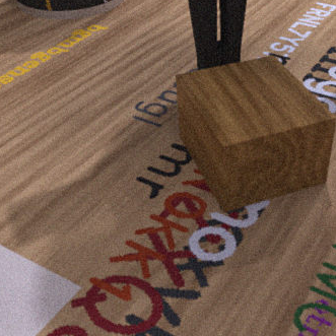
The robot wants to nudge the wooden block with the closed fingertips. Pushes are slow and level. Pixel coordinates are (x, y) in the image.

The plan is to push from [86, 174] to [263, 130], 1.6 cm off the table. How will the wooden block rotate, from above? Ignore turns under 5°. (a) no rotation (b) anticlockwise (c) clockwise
b
